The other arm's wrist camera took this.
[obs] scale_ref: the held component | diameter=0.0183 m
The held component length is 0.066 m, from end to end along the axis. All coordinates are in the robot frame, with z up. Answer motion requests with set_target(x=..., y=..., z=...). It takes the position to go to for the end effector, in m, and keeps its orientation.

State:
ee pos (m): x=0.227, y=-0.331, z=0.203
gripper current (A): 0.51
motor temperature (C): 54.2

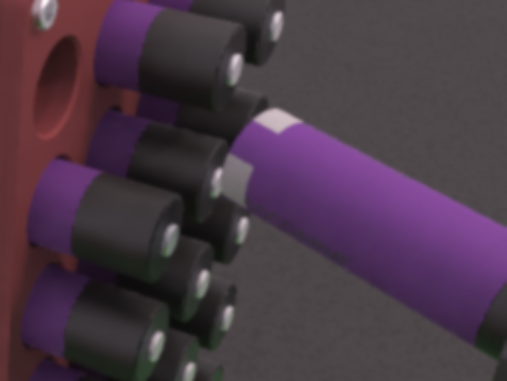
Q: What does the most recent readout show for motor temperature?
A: 54.2 C
